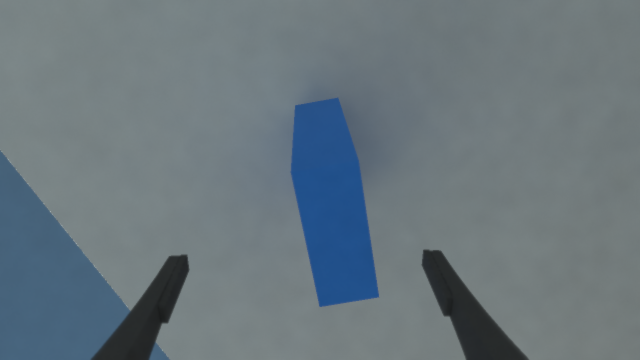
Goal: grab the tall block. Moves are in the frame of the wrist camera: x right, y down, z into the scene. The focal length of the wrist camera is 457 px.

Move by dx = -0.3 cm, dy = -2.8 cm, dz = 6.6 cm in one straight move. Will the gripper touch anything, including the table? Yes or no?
No

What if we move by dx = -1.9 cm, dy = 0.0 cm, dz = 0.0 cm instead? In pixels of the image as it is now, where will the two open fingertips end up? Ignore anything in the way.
[131, 261] and [365, 256]

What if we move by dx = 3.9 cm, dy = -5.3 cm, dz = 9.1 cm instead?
[310, 132] and [456, 131]
